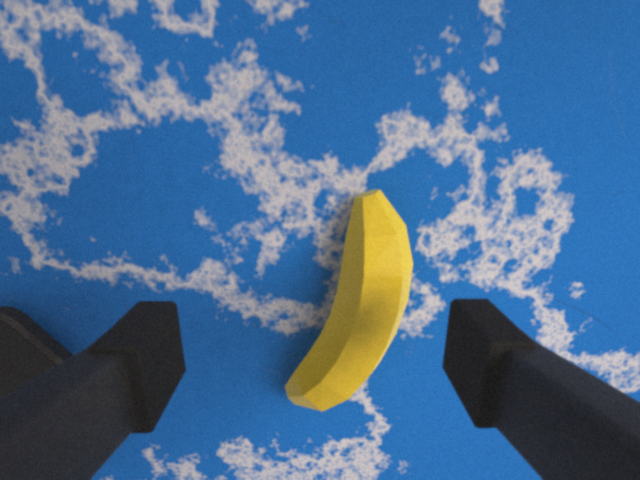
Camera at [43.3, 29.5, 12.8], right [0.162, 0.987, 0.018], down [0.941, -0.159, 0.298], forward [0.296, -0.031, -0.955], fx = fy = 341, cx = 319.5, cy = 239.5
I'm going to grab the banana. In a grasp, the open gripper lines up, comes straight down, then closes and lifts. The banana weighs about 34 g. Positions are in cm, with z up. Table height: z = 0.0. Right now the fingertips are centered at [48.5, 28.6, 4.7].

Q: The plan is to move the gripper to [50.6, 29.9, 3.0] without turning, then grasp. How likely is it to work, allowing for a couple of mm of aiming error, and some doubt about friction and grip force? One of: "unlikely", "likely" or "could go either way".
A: unlikely
